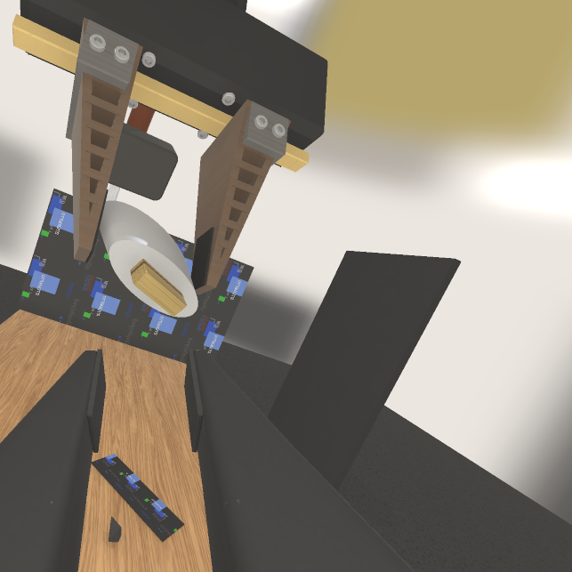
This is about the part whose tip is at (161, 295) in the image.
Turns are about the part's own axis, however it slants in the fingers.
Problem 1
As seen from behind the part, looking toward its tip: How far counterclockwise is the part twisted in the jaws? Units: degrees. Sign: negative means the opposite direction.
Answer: 26
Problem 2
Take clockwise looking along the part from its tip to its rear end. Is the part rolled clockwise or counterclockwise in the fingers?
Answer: clockwise
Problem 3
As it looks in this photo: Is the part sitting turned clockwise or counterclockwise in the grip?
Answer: clockwise
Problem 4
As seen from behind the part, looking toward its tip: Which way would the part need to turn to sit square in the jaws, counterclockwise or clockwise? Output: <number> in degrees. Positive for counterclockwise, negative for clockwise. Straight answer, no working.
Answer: -26
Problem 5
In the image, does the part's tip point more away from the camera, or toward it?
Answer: toward
